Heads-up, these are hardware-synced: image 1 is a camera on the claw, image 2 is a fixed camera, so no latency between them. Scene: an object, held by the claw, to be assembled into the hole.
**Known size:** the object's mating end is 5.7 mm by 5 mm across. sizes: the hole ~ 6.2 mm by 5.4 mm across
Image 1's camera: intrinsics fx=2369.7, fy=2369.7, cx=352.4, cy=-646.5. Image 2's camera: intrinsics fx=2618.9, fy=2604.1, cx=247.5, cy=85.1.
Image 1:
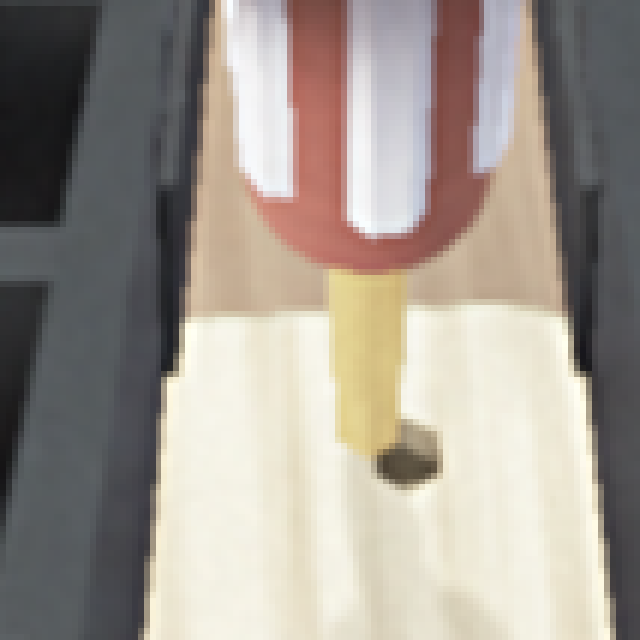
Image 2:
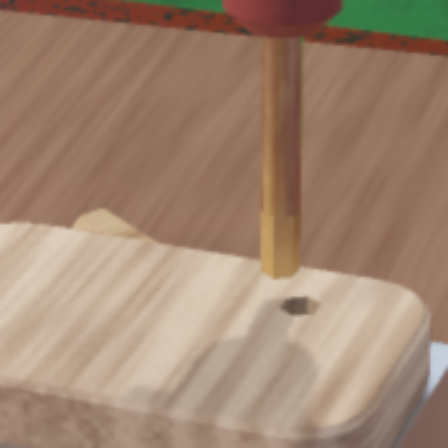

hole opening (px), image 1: (407,454)
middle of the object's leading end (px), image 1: (366,424)
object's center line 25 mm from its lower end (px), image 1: (368,271)
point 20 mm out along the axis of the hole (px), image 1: (412,355)
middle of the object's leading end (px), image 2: (280,272)
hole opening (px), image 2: (300,306)
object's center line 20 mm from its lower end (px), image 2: (281,145)
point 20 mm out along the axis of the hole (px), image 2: (298,183)
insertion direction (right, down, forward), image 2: [0.02, 0.91, 0.42]
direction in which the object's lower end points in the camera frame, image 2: [0.00, 0.93, 0.37]
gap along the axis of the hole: 5 mm
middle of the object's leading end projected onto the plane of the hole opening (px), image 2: (281,299)
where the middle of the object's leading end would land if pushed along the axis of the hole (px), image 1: (366,445)

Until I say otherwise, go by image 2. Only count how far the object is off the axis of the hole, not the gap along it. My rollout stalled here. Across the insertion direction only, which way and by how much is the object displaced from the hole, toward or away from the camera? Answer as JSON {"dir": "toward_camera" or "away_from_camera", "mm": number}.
{"dir": "away_from_camera", "mm": 2}

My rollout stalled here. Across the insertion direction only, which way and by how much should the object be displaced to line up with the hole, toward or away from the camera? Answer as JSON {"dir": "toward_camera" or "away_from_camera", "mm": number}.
{"dir": "toward_camera", "mm": 2}

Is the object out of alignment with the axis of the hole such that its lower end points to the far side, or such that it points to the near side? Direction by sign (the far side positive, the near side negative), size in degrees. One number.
-3

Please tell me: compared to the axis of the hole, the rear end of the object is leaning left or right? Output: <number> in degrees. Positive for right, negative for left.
1

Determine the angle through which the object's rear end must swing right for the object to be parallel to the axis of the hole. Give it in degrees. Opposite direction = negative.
-1

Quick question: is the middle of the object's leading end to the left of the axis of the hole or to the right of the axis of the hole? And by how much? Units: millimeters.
left, 3 mm

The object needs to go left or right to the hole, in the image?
Right

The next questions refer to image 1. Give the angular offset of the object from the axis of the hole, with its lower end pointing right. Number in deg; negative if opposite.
0
